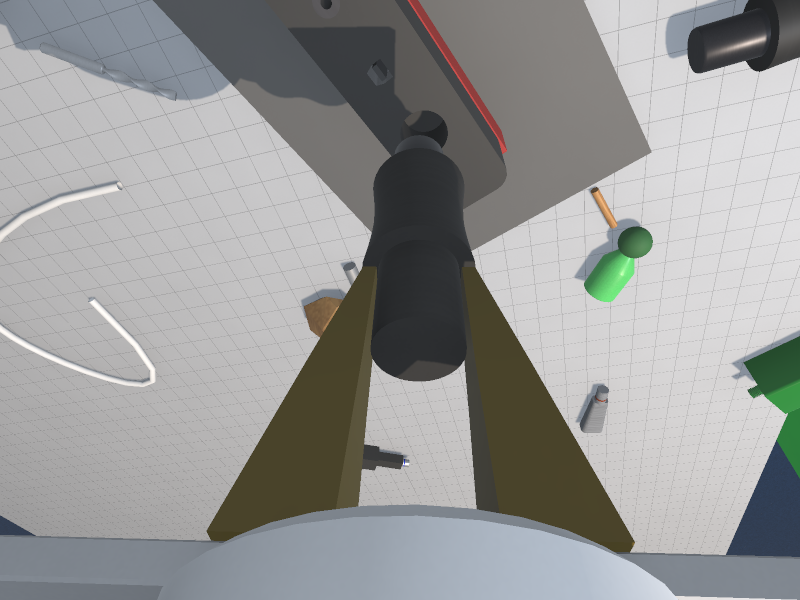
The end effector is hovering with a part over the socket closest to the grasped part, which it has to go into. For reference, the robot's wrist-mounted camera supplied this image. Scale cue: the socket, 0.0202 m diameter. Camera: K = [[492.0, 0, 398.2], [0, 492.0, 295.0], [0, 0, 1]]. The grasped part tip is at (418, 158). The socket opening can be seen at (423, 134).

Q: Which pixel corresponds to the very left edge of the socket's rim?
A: (400, 134)

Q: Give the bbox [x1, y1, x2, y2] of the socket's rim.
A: [400, 110, 447, 156]

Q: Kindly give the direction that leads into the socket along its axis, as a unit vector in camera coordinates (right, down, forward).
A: [0.03, -0.67, 0.74]

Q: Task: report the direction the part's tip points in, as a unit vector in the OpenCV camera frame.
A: [0.03, -0.67, 0.74]

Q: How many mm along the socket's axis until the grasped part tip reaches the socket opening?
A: 21.5 mm

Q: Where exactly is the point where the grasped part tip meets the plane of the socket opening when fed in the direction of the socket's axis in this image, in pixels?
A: (418, 134)

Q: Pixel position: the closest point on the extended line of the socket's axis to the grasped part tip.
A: (424, 157)

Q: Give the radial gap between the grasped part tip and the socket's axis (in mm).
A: 2.2 mm
